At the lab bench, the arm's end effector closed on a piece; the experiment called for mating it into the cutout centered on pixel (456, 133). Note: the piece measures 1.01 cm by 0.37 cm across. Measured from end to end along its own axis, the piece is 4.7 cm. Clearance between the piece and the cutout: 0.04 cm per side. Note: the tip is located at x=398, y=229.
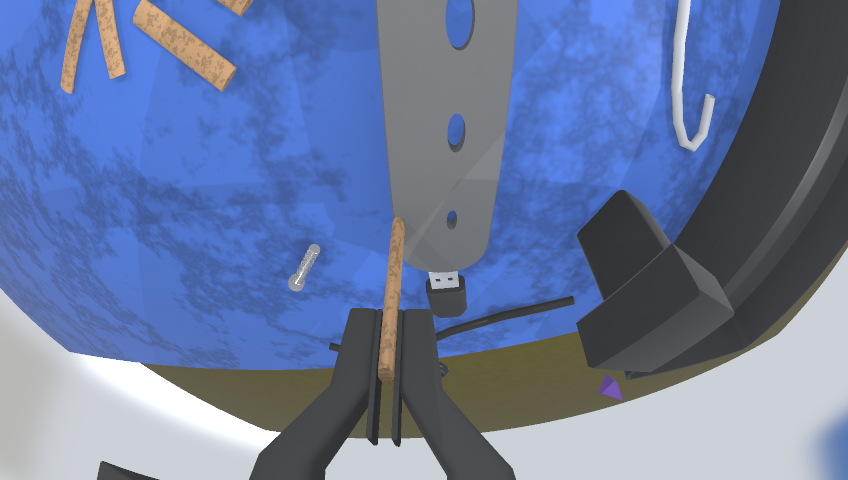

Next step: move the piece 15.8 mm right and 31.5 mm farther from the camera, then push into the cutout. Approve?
No. That move goes the wrong way. Move the piece 15.8 mm right and 31.5 mm closer to the camera. Then slide it straight in.
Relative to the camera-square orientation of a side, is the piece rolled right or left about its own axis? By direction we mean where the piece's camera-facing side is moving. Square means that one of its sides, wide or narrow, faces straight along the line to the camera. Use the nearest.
left
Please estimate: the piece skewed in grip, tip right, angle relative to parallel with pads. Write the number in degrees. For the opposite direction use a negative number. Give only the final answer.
0
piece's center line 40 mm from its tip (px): x=388, y=350
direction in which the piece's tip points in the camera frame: [0.00, -0.70, 0.71]
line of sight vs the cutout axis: 26°
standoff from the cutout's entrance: 1.1 mm
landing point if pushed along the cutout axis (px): x=398, y=227
